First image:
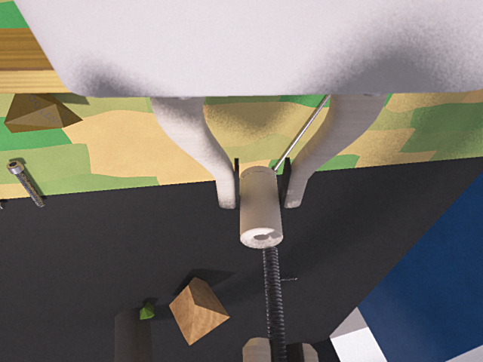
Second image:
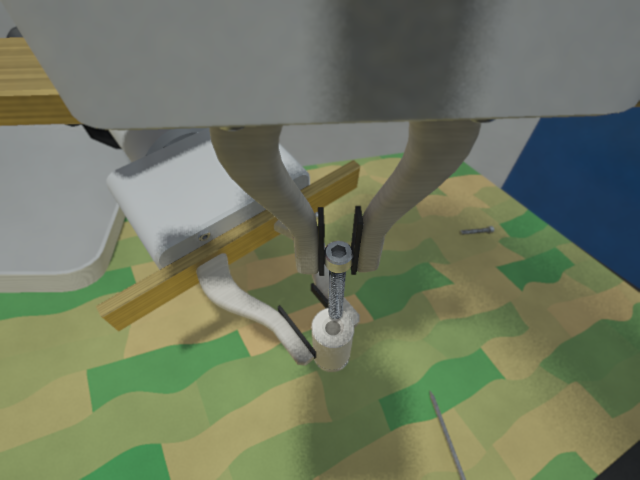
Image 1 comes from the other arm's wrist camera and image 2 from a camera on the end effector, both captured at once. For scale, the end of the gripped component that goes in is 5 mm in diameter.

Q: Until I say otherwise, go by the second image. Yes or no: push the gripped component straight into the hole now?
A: No. Move the gripped component 0.5 mm left and 3.2 mm towards the camera. Then push it straight in.
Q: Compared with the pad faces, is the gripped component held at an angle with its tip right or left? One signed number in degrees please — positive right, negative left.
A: 0
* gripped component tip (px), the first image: (270, 249)
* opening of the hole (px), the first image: (261, 239)
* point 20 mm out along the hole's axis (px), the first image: (265, 298)
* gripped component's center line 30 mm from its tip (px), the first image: (277, 351)
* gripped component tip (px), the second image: (335, 313)
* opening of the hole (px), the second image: (332, 326)
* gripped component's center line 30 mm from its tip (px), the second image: (337, 268)
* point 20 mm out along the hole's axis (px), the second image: (334, 301)
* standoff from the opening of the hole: 4.6 mm
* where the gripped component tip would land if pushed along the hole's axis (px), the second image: (334, 318)
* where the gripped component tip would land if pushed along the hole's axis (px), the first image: (269, 236)
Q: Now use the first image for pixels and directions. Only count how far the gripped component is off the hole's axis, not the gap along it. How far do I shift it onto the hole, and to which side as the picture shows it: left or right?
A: 2.7 mm to the left
